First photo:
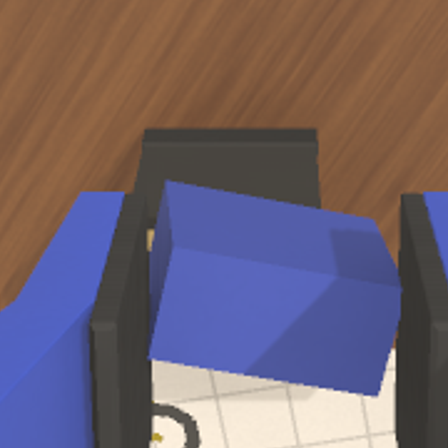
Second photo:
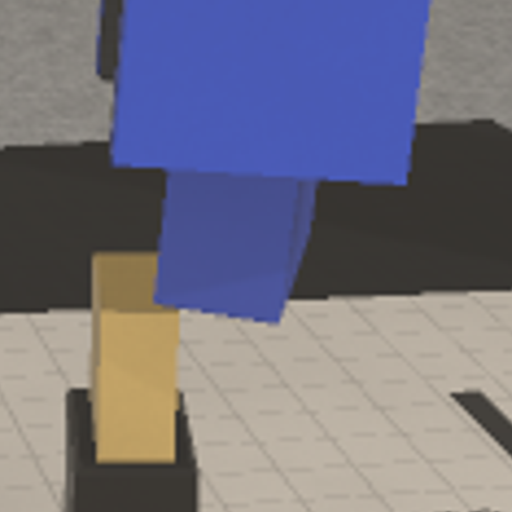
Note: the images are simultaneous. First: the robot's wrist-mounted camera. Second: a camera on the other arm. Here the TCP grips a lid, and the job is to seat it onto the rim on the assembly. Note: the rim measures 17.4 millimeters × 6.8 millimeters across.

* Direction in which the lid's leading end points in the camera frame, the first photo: [-0.10, -0.30, 0.95]
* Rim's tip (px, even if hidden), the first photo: (221, 313)
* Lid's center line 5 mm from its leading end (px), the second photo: (241, 216)
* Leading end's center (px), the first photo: (258, 248)
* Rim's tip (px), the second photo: (134, 281)
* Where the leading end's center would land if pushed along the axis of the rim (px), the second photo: (233, 296)
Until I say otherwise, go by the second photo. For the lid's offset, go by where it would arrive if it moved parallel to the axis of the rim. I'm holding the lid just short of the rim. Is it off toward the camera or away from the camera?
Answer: It's off toward the camera.
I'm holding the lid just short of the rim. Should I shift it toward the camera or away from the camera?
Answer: I should shift it away from the camera.
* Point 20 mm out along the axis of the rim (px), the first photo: (214, 411)
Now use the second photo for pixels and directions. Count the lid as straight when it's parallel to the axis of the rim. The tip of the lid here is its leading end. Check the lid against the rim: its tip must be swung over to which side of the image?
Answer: Right
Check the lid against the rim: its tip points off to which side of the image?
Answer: Left
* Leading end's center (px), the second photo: (234, 269)
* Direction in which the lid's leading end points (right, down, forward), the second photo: [-0.10, 0.92, 0.38]
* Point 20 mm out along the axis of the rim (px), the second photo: (141, 63)
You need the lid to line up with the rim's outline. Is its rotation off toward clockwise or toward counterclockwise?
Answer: It's off toward clockwise.
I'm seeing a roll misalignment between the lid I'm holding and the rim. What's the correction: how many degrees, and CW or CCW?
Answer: 13° CCW
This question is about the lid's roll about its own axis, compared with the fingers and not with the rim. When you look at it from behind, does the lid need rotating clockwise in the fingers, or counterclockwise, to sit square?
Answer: counterclockwise
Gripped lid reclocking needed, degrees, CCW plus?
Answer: +13°
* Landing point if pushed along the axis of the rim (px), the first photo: (258, 238)
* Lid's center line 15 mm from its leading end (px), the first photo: (273, 305)
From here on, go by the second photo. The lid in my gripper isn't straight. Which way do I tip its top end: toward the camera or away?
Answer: Away from the camera.
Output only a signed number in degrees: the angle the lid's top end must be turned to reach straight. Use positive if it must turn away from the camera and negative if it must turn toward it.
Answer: 5
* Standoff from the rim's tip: 2.5 mm
